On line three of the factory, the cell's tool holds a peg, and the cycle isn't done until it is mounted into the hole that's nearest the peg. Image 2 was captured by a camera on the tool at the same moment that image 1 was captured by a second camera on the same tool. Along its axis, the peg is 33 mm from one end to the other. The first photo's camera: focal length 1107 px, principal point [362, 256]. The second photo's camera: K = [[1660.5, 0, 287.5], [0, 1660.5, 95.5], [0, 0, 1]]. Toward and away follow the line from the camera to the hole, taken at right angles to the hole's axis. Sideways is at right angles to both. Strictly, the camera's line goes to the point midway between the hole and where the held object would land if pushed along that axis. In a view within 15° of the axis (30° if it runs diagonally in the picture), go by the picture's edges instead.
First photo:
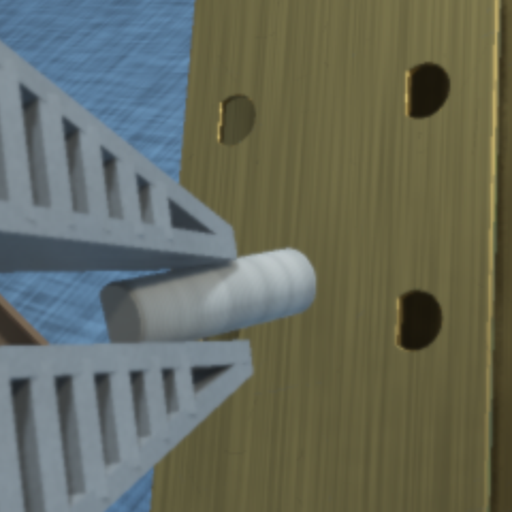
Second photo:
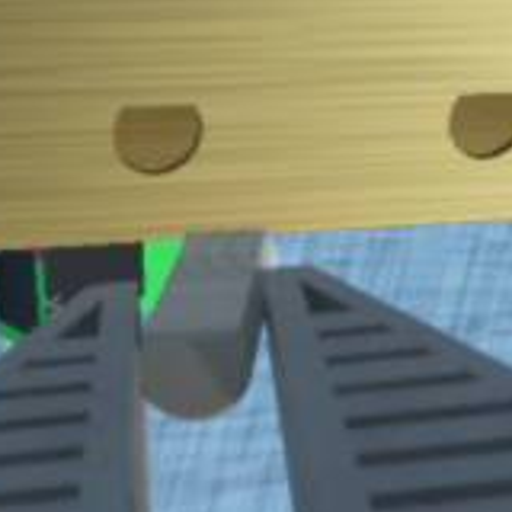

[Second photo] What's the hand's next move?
Swing the peg's tail end 12° right and 18° away from the camera, pivoting on its tip. Twist it 7° clockwise, as seen from its tail end. Move the peg 0.1 cm away from the camera. Then slide it straight in.
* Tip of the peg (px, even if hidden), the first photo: [292, 280]
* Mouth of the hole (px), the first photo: [414, 320]
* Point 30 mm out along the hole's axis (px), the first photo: [326, 287]
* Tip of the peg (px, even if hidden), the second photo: [229, 256]
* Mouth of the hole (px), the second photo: [157, 132]
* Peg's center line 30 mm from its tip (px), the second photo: [196, 352]
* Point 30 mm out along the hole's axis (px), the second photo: [214, 232]
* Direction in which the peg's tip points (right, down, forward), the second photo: [0.05, -0.17, 0.98]
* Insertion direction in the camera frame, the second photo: [-0.27, -0.33, 0.91]
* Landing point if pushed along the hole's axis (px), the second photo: [154, 125]
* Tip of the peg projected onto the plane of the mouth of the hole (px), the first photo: [409, 323]
